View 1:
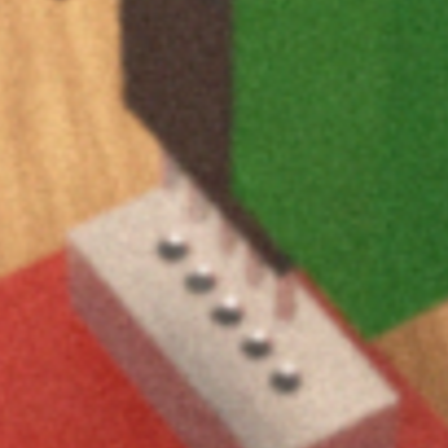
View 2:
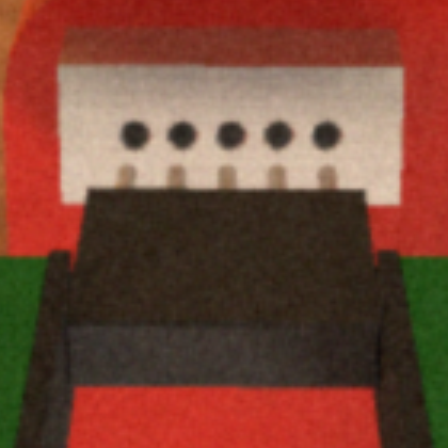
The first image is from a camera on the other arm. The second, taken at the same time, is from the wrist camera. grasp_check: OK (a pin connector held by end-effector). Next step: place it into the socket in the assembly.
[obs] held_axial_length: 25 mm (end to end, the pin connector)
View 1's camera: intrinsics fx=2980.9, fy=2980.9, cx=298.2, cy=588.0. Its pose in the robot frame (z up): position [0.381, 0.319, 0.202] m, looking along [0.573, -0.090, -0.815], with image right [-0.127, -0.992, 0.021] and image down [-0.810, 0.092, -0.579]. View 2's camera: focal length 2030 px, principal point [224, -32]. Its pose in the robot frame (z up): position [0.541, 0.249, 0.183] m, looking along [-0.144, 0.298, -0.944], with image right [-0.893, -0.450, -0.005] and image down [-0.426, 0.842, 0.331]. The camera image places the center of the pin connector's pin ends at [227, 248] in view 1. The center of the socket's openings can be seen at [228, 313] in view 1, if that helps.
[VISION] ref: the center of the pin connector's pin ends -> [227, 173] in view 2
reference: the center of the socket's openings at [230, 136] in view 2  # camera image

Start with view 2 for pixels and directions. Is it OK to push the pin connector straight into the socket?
Yes. It's lined up and straight, so push it straight in.
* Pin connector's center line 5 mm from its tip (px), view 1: [226, 197]
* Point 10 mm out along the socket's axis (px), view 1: [229, 214]
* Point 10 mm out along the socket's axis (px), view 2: [230, 195]
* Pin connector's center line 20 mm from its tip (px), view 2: [224, 314]
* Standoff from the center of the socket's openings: 6.4 mm
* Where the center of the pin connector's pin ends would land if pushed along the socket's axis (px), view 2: [227, 135]
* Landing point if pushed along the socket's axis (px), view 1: [227, 311]
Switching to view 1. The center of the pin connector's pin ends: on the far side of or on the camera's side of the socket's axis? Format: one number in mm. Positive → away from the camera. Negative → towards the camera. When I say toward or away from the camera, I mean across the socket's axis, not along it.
0.2
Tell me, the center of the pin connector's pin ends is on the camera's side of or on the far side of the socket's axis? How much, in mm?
Far side, 0.2 mm
